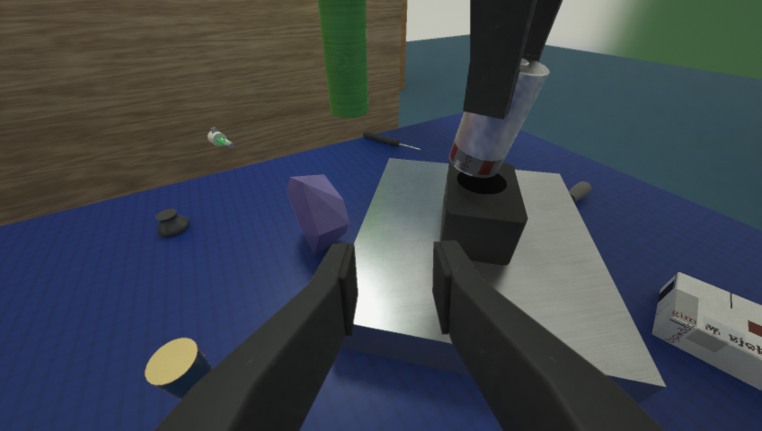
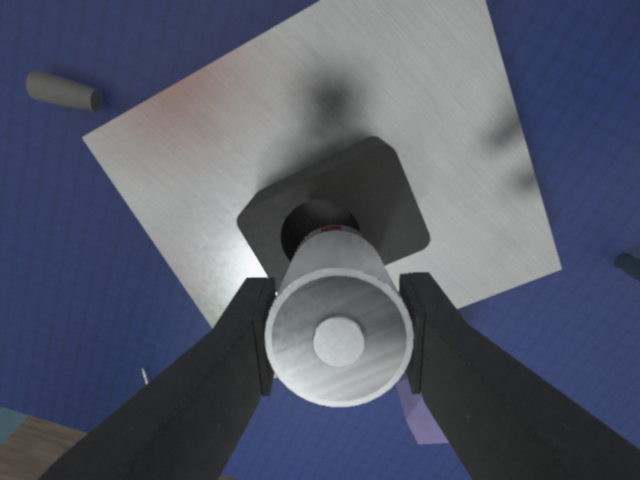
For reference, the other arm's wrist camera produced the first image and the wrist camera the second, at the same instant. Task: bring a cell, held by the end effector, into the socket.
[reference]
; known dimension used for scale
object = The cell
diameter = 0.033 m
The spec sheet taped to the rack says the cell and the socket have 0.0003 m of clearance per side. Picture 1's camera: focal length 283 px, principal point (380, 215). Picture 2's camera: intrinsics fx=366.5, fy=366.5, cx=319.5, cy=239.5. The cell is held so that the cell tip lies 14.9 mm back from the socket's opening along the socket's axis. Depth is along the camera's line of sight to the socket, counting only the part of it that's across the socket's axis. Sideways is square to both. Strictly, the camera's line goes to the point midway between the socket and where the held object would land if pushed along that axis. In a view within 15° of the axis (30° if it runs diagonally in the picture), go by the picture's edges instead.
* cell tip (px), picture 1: (473, 162)
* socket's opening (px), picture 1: (481, 180)
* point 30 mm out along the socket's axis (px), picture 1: (491, 139)
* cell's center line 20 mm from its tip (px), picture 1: (485, 135)
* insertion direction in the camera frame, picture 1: [0.02, 0.77, 0.64]
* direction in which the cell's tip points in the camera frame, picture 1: [-0.12, 0.70, 0.71]
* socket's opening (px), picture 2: (320, 238)
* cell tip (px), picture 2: (336, 267)
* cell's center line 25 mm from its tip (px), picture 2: (336, 288)
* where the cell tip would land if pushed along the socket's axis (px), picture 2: (335, 252)
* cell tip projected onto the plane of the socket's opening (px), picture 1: (469, 181)
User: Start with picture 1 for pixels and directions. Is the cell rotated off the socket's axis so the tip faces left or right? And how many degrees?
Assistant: left, 10°
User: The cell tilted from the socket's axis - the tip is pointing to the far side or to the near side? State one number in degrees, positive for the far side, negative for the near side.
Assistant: 3
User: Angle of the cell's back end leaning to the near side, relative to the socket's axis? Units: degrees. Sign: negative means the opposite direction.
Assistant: 3
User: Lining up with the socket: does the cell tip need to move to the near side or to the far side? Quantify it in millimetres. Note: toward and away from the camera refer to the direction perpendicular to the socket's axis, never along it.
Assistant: far side, 4.2 mm
